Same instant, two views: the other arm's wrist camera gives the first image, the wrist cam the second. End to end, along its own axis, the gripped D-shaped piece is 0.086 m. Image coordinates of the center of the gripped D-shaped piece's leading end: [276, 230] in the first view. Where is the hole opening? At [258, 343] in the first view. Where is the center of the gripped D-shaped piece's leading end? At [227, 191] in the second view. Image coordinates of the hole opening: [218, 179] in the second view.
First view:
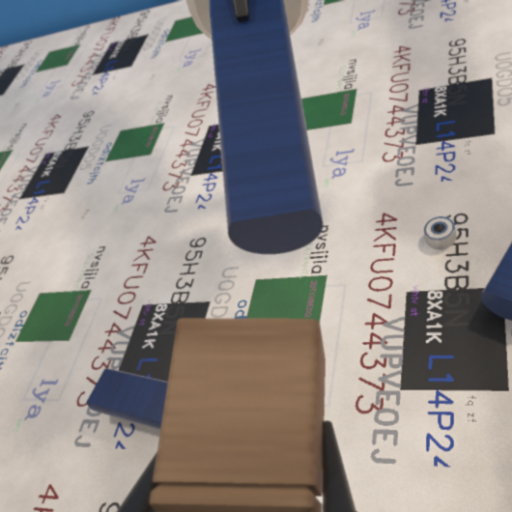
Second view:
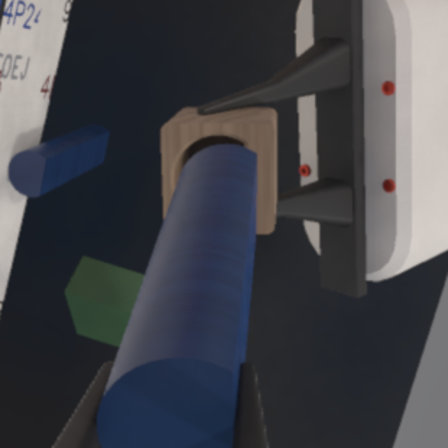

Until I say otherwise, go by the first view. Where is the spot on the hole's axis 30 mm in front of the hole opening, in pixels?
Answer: [267, 236]

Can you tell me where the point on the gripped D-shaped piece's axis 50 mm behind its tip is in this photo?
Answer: [257, 88]

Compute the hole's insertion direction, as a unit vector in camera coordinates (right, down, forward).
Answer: [-0.02, 0.90, -0.43]

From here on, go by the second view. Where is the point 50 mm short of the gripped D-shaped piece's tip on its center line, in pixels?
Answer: [208, 298]

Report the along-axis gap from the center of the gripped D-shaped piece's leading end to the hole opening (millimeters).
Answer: 29 mm

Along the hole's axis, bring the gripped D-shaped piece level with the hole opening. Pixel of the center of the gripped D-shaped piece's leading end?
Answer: [235, 168]

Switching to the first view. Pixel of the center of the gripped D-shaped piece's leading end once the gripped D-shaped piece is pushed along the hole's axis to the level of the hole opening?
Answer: [268, 335]

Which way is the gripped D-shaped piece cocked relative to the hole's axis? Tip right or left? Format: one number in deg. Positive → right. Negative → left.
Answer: 10

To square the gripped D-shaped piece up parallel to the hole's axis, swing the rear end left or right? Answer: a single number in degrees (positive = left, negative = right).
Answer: -10

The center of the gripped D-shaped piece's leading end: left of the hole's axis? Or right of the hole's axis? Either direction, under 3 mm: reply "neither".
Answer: neither

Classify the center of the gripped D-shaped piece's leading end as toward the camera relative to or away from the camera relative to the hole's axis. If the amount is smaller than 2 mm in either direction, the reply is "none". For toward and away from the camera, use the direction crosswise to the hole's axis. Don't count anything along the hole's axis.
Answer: Toward

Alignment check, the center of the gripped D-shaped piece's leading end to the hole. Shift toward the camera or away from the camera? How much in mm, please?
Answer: Away, 5 mm

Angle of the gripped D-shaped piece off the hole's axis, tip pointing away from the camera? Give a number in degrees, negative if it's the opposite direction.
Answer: -2
